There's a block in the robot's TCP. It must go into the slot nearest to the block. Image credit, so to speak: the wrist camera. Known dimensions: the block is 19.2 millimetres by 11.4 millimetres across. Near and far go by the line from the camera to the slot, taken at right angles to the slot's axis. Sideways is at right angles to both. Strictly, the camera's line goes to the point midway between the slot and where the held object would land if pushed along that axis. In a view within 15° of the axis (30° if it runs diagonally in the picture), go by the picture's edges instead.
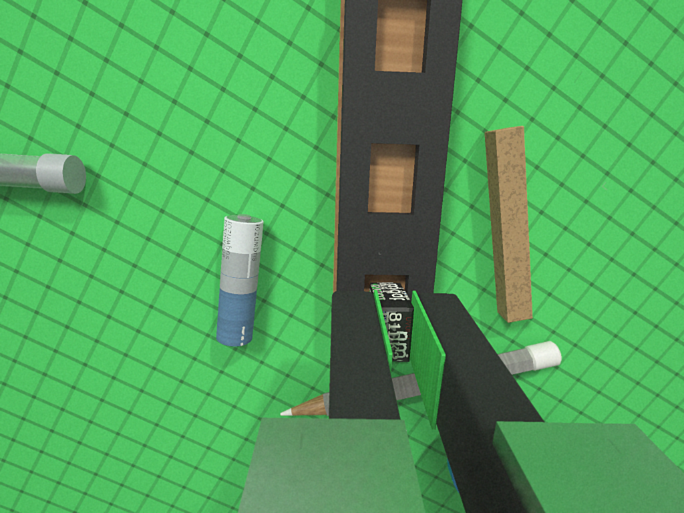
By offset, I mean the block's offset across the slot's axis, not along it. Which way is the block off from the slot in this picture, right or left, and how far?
Left, 0.6 mm
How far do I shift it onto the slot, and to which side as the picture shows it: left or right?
0.6 mm to the right
